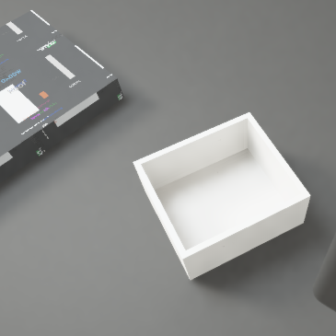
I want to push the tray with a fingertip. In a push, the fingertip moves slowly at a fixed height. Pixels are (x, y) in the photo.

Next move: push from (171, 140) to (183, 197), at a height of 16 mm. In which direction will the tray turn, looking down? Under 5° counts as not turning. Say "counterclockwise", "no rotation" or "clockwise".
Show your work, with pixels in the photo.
In the photo, it goes mostly down.
The center of mass is at (221, 196).
The push's line passes left of the center of mass.
Pushing down, left of the center of mass, turns it counterclockwise.
Answer: counterclockwise
